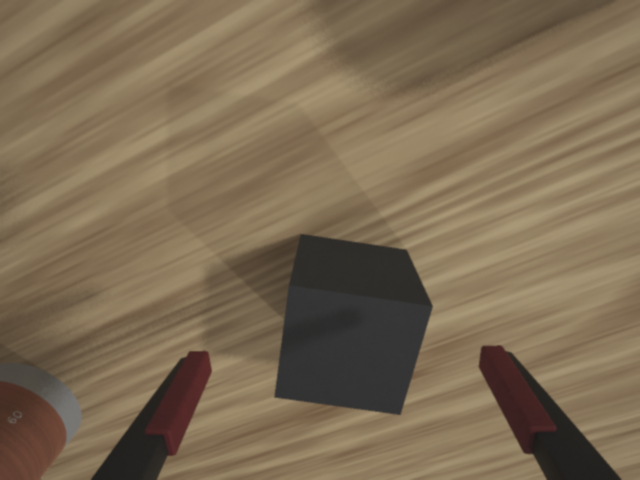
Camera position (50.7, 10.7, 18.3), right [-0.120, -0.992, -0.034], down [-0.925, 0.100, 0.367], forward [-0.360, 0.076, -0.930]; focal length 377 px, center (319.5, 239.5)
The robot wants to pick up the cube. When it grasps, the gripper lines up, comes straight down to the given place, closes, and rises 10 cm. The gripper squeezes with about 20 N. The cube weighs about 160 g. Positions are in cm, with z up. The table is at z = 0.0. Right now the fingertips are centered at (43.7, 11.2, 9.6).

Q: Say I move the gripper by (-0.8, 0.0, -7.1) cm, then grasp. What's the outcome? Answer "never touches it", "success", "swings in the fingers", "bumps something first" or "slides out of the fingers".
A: success

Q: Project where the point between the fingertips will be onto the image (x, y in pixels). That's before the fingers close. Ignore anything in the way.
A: (341, 273)

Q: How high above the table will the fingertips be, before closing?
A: 2.5 cm

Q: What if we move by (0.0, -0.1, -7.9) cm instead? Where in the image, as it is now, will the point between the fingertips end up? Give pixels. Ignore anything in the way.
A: (340, 250)

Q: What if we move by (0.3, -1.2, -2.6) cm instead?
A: (376, 299)

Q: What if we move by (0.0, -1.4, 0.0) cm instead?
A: (392, 355)

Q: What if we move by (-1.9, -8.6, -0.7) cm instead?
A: (632, 372)

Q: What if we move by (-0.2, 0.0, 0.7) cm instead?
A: (343, 380)

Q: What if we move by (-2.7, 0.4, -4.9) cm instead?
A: (337, 334)

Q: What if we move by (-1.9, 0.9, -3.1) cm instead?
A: (323, 346)

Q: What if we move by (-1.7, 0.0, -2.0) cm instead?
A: (346, 359)
